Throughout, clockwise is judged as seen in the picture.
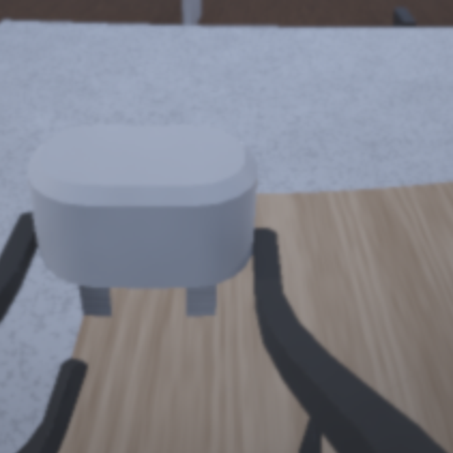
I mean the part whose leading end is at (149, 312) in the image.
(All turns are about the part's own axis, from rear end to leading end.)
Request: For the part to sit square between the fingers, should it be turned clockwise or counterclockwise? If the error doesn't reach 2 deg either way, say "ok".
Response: clockwise
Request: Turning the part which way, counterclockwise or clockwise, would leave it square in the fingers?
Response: clockwise
